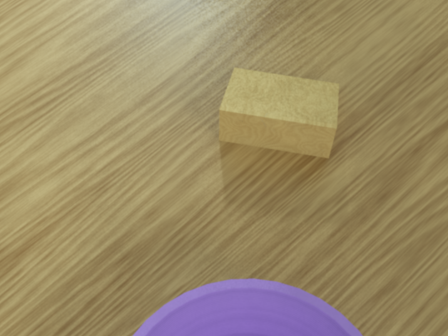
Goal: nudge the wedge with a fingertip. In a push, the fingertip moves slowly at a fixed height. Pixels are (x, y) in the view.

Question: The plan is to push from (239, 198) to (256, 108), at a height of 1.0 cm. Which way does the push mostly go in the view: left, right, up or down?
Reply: up

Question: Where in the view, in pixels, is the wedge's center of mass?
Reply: (279, 112)

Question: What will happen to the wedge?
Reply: It slides, and turns clockwise by about 30° (seen from above).
